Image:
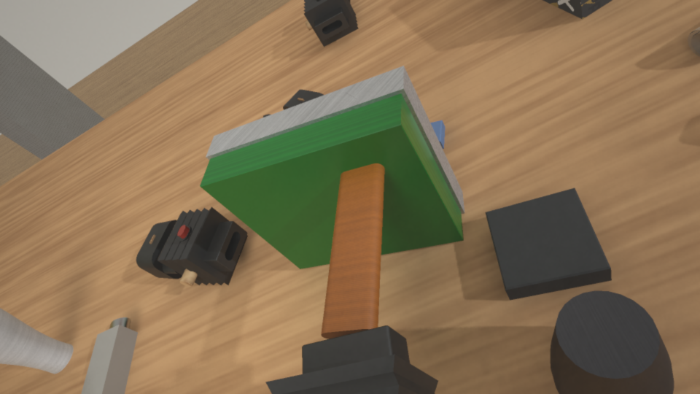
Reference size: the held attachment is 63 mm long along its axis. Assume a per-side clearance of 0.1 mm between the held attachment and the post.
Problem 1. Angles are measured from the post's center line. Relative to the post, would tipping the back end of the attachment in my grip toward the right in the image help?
No

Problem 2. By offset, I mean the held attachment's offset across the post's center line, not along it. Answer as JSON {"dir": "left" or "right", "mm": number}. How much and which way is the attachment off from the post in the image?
{"dir": "right", "mm": 1.7}

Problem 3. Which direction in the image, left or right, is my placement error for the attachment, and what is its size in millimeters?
Right, 1.7 mm

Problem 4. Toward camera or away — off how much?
3.8 mm toward the camera.

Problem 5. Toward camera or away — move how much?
3.8 mm away from the camera.
